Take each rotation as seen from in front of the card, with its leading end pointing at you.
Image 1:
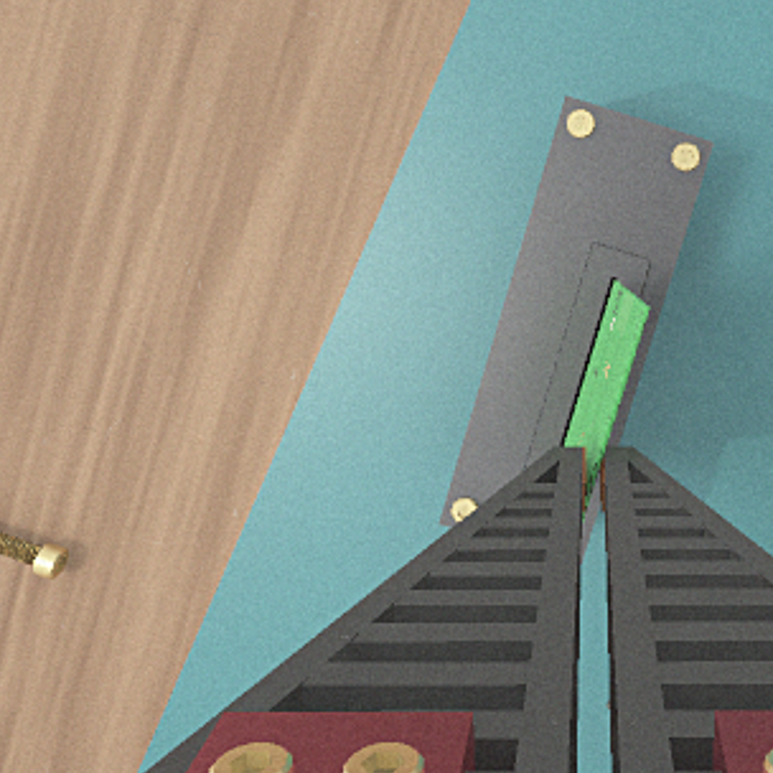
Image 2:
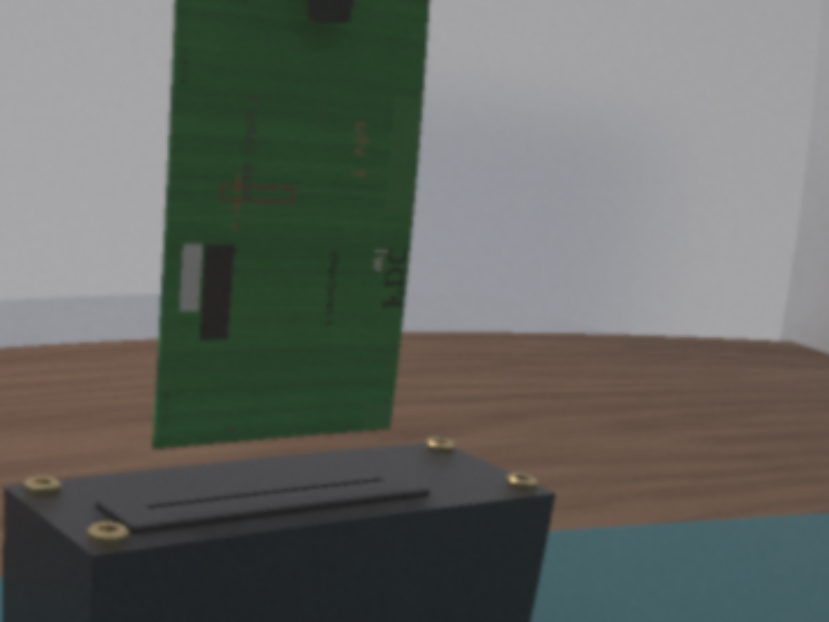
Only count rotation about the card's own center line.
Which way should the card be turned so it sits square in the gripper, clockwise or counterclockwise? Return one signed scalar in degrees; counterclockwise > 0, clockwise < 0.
-17
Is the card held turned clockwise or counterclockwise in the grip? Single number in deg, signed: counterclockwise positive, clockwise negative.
17
